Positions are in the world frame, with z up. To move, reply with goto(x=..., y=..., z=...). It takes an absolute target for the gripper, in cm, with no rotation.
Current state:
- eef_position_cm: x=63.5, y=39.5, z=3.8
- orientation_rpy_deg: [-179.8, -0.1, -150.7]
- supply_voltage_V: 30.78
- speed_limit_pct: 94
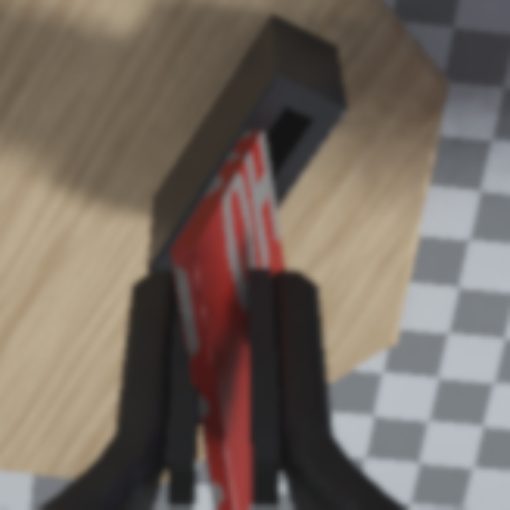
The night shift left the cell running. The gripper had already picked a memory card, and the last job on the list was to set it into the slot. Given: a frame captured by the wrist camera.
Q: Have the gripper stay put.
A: goto(x=63.5, y=39.5, z=3.8)
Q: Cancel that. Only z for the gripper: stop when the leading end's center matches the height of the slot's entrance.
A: goto(x=63.5, y=39.5, z=3.3)
